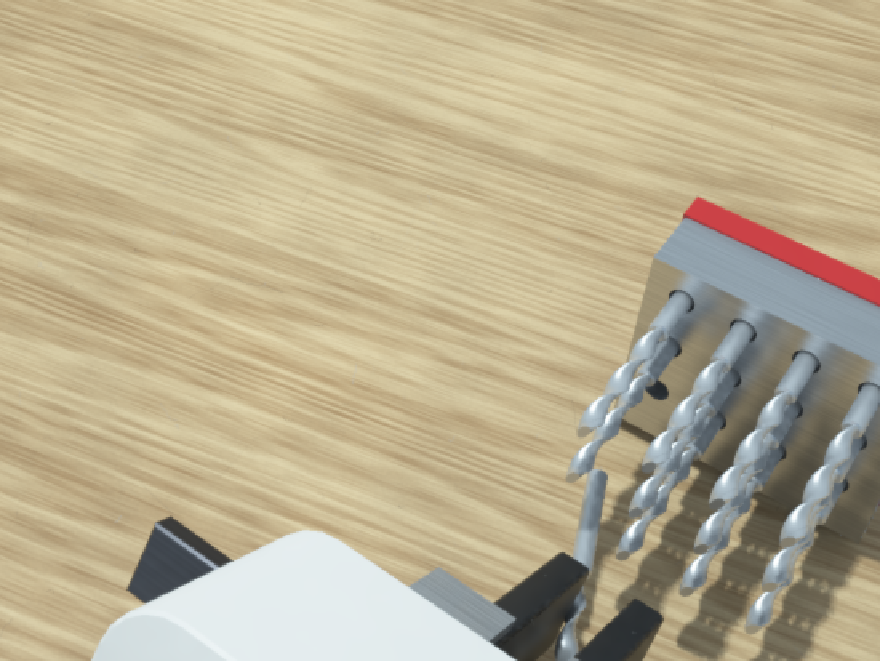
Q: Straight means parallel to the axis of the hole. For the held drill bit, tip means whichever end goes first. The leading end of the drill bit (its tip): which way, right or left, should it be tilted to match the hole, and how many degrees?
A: Right, 18°

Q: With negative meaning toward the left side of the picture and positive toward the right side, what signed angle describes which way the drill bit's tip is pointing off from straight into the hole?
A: -18°

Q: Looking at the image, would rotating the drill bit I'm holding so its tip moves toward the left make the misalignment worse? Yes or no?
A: Yes

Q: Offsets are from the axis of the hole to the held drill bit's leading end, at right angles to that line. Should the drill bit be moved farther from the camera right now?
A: No

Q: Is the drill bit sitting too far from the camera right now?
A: Yes

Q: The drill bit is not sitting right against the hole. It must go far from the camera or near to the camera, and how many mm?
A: Near to the camera, by 2.5 mm.

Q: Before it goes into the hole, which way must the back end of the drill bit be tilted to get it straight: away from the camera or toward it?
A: The back end must be tilted 7° away from the camera.

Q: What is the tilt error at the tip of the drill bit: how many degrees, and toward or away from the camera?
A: 7° away from the camera
